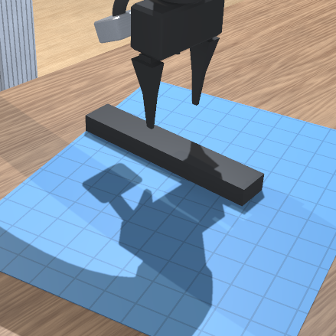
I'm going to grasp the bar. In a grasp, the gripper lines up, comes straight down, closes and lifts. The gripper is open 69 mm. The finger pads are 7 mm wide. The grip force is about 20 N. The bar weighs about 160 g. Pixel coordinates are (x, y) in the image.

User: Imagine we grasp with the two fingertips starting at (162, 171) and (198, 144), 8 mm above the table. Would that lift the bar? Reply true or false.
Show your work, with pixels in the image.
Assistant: Way in: clear.
The fingers overlap it by 13 mm from their tips.
Width at the pads: 37 mm
Once gripped, the pads press on it head-on.
Weight: about 160 g
Center of mass: (169, 150), 16 mm horizontally from the middle of where it's gripped
The pads can hold that.
Answer: true
